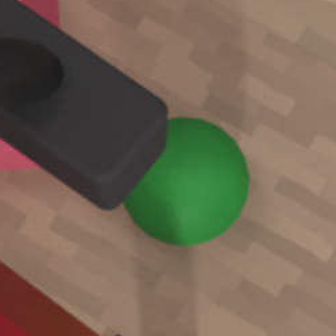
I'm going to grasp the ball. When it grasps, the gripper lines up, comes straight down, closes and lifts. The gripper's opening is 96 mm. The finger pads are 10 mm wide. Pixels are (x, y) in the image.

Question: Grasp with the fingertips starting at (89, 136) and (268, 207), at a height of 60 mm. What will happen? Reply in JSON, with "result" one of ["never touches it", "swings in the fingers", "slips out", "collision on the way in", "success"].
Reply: {"result": "slips out"}
